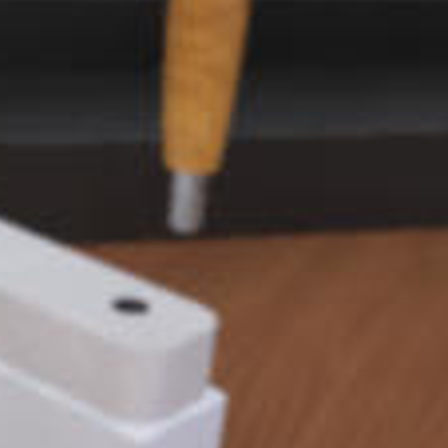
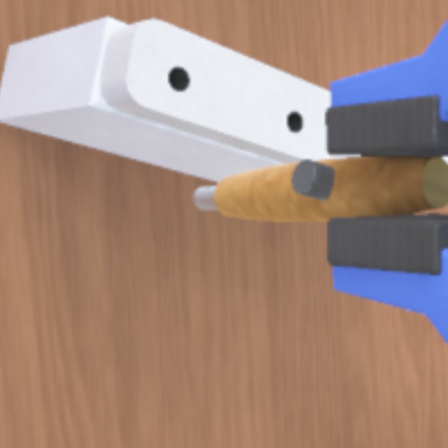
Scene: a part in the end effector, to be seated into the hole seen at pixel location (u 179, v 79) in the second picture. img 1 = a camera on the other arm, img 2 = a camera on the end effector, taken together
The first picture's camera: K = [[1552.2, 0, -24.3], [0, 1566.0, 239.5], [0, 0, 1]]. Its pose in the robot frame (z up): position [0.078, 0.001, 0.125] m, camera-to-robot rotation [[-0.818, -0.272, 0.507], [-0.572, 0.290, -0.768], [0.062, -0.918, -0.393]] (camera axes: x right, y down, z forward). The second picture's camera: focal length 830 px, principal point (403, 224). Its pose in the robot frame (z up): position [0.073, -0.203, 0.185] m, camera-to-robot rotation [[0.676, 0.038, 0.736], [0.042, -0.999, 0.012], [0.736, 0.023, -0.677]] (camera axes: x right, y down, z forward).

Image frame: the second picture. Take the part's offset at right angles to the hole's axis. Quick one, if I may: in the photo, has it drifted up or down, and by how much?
Down, 24.9 mm
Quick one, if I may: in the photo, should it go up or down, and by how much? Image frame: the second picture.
Up, 24.9 mm
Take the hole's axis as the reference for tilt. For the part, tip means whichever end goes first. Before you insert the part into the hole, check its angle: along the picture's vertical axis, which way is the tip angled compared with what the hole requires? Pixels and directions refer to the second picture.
Down
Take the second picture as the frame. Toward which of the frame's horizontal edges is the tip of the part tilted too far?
Toward the bottom edge
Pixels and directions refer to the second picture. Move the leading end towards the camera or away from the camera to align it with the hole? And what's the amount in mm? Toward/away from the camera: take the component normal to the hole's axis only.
0.4 mm towards
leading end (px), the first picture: (184, 225)
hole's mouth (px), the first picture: (130, 306)
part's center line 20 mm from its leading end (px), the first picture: (198, 98)
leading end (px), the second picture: (202, 198)
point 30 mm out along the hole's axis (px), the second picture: (269, 63)
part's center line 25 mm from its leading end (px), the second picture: (278, 193)
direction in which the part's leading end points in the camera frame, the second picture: [-0.73, 0.02, 0.68]
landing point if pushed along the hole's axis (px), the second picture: (194, 198)
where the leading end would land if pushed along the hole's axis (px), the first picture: (182, 244)
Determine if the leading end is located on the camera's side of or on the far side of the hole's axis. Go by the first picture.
far side
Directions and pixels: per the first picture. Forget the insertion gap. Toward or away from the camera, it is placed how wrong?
Too far away from the camera
